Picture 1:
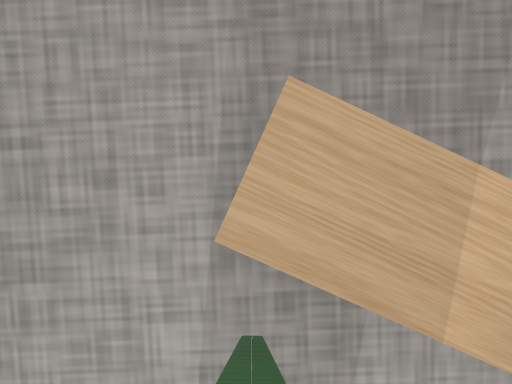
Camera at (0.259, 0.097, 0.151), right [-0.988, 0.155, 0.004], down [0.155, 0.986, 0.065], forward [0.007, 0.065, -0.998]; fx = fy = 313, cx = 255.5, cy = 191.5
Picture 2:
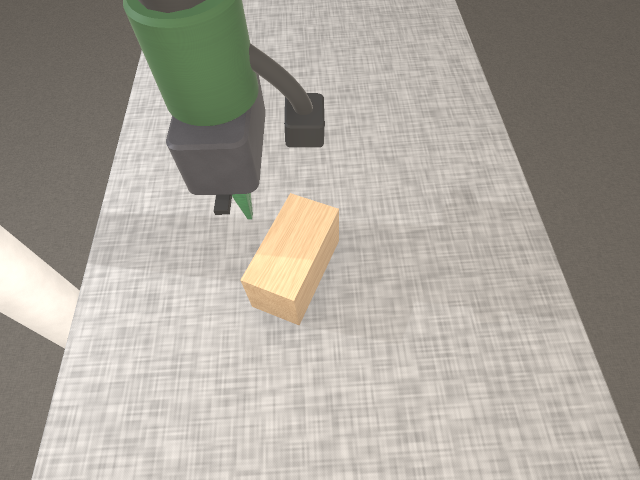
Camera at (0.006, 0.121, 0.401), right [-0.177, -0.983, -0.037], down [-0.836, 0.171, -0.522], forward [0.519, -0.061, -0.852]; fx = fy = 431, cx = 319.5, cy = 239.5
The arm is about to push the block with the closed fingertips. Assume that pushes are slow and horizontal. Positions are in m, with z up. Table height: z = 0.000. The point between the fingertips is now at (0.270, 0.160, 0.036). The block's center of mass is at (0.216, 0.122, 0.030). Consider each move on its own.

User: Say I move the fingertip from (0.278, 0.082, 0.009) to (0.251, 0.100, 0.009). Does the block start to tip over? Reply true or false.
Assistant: false

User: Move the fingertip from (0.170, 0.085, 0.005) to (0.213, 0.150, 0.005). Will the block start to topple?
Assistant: No.

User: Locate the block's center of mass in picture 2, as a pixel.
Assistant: (294, 258)
